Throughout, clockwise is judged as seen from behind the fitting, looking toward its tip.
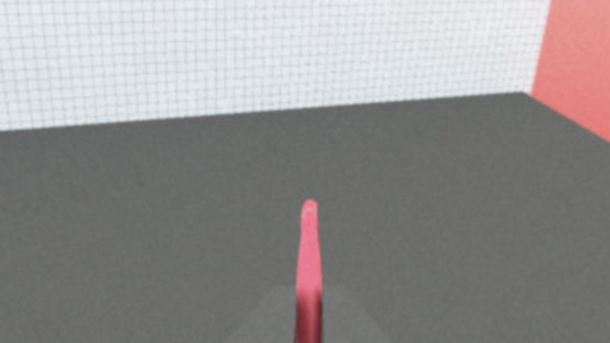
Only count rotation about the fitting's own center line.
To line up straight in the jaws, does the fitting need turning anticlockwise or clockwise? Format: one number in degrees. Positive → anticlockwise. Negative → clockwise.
17
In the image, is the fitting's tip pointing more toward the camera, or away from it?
Away
